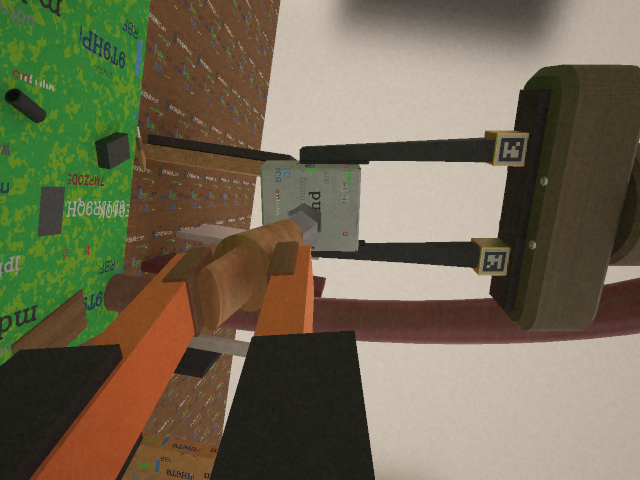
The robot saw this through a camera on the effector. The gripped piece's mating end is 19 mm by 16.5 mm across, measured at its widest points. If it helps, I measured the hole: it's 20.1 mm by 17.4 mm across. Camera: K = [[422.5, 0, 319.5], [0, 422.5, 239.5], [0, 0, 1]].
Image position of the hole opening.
x=304, y=221

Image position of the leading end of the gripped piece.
x=301, y=229

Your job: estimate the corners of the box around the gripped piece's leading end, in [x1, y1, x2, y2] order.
[286, 212, 317, 246]

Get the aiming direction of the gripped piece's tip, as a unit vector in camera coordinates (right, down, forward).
[0.36, -0.32, 0.88]

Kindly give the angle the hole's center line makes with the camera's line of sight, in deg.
17°

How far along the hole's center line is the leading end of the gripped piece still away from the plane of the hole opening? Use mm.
24.0 mm

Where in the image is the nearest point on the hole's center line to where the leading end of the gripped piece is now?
x=302, y=236

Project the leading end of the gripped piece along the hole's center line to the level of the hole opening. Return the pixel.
x=303, y=215

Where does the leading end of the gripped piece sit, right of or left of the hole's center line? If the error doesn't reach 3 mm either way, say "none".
none

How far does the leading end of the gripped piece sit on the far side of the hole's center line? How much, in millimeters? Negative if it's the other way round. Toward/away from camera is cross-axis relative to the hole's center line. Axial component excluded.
-3.1

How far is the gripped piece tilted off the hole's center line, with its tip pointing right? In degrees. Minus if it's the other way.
20

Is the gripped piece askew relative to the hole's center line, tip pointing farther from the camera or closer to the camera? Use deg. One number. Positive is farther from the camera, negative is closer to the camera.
-4

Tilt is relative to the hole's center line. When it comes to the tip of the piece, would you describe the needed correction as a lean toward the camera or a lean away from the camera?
Away

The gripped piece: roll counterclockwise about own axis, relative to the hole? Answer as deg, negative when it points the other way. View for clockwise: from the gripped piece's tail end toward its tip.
-1
